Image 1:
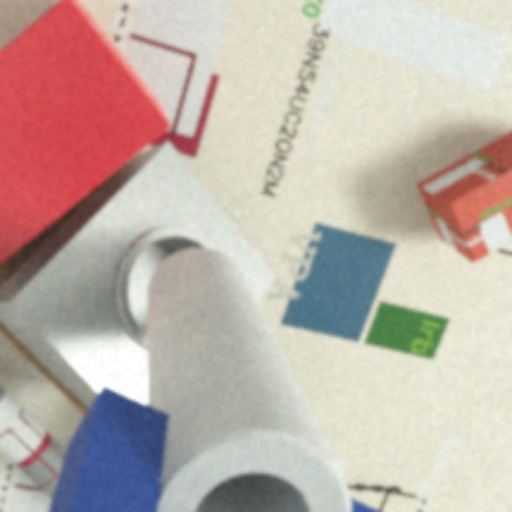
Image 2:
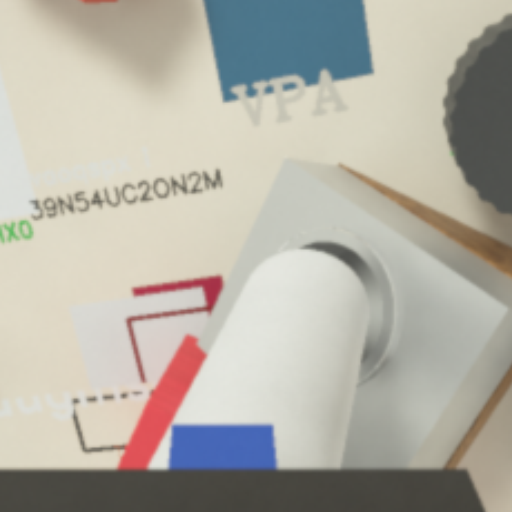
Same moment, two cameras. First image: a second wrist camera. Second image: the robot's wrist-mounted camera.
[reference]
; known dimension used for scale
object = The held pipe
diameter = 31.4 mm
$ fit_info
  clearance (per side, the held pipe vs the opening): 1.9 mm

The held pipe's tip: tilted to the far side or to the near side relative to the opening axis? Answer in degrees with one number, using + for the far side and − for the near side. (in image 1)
29
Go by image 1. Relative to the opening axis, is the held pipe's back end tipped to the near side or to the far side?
Near side
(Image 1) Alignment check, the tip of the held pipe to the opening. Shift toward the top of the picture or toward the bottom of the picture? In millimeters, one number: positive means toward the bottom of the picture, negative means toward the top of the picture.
-2
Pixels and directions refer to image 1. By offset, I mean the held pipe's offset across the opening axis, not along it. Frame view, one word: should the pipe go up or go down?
up
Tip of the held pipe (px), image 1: (197, 297)
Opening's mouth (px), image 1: (178, 291)
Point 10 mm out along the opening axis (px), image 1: (195, 290)
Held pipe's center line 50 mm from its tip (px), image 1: (212, 360)
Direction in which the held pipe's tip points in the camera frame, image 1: [-0.11, -0.25, 0.96]
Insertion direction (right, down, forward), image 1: [-0.57, 0.06, 0.82]
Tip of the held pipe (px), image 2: (304, 309)
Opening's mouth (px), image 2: (322, 309)
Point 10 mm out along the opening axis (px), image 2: (300, 311)
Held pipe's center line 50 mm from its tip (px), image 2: (267, 413)
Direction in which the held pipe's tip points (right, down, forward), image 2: [0.23, -0.43, 0.87]
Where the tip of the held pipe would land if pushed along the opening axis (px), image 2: (330, 307)
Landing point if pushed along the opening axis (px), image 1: (178, 298)
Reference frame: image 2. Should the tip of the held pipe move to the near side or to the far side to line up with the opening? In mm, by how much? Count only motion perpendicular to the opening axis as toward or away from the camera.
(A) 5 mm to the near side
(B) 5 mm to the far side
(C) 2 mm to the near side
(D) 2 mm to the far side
D
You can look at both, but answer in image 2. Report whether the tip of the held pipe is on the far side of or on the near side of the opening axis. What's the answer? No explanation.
Near side
